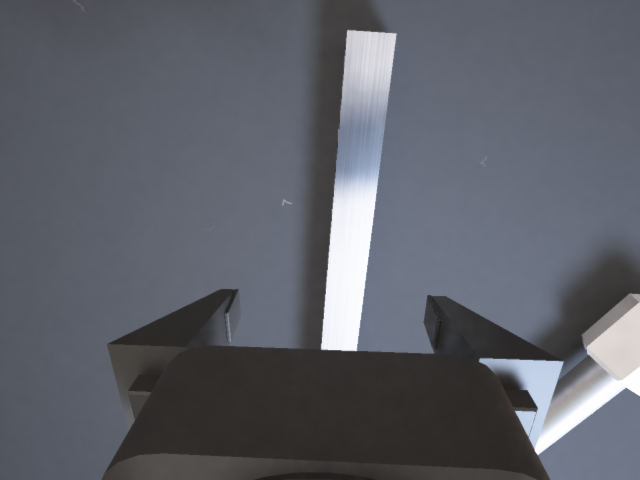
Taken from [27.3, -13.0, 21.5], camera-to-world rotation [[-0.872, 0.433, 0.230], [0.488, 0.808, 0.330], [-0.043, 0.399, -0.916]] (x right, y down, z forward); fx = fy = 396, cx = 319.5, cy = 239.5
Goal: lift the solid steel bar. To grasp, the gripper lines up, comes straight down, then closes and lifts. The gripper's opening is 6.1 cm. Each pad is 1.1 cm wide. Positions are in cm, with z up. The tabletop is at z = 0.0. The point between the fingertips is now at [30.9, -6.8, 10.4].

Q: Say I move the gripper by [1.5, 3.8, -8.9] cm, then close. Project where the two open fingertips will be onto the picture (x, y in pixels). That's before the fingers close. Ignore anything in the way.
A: [290, 278] and [396, 281]

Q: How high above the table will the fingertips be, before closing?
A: 1.5 cm

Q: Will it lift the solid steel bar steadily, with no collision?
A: Yes.
